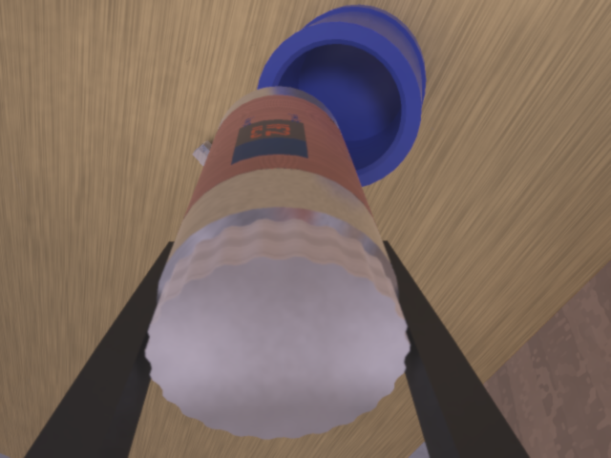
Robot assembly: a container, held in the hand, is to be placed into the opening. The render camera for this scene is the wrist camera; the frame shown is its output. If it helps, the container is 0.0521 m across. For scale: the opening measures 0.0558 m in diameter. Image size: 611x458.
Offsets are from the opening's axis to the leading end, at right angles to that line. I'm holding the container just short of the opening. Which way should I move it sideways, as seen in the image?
Right.

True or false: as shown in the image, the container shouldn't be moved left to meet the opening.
True

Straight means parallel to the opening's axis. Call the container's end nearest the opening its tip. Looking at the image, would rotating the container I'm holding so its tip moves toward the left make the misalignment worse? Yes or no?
Yes

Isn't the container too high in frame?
No

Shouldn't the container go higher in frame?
Yes
